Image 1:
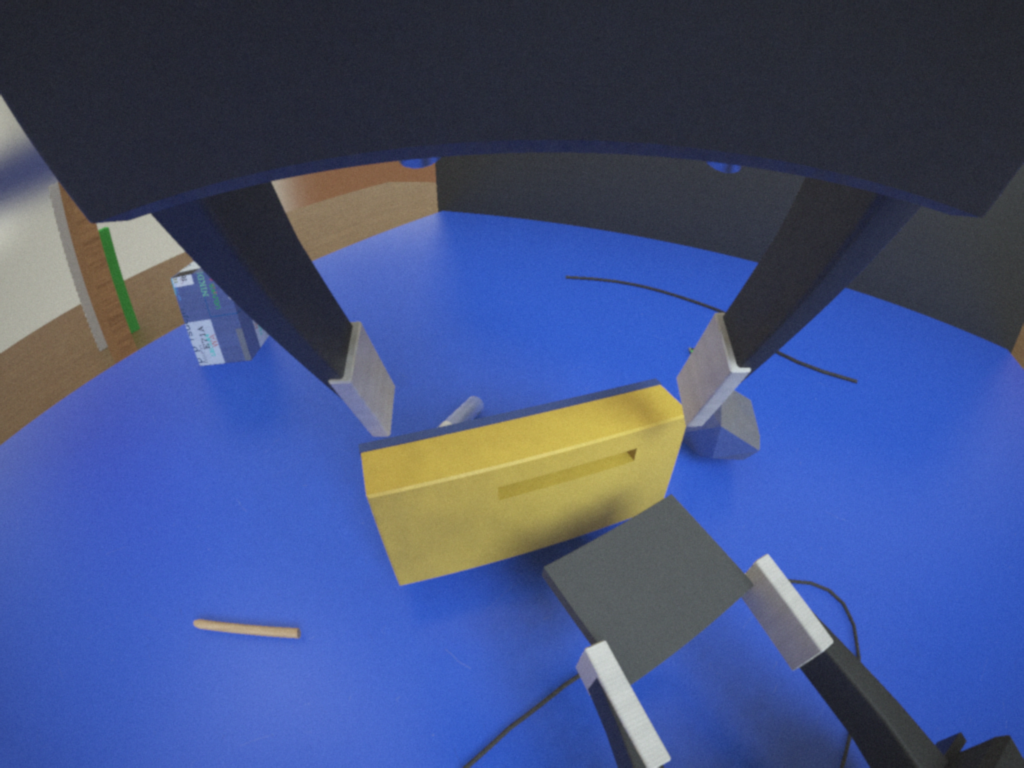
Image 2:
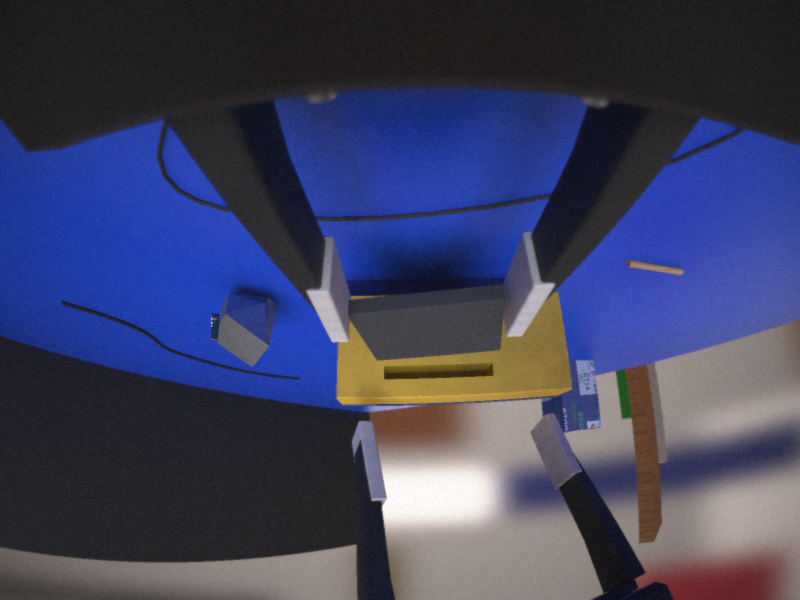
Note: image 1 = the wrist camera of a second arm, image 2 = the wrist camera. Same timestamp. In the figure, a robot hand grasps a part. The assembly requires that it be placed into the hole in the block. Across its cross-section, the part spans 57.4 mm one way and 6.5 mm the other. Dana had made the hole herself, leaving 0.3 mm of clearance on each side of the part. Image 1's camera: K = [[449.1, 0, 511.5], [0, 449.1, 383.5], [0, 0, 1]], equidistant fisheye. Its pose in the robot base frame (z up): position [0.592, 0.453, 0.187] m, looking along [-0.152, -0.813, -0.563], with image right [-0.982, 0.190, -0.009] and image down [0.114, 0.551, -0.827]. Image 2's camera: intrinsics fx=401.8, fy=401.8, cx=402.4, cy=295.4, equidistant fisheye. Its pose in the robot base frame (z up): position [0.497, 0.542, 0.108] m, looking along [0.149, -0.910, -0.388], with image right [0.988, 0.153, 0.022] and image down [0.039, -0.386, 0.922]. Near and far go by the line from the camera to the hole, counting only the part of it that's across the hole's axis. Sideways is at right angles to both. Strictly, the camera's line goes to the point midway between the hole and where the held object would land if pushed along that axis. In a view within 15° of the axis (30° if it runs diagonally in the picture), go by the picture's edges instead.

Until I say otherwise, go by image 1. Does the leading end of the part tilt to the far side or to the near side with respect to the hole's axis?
near side

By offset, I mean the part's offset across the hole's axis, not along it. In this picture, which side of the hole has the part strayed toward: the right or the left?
It has strayed toward the right.

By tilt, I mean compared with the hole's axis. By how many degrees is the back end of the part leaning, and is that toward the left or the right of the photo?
6.1°, toward the right.

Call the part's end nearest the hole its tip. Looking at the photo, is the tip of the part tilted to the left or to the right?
To the left.

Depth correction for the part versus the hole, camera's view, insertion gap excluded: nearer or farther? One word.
nearer
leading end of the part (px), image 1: (611, 533)
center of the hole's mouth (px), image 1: (571, 474)
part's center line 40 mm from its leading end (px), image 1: (682, 620)
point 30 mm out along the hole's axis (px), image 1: (607, 532)
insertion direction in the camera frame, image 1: [-0.33, -0.53, 0.78]
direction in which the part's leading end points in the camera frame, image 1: [-0.50, -0.59, 0.64]
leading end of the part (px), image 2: (437, 349)
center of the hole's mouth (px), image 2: (439, 371)
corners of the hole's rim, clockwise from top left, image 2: (383, 365), (492, 362), (493, 375), (384, 379)
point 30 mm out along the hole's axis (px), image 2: (445, 357)
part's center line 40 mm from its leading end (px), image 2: (426, 308)
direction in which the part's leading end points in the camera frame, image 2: [0.18, 0.50, 0.85]
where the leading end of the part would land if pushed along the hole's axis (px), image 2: (433, 363)
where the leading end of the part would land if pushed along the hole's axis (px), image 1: (577, 479)
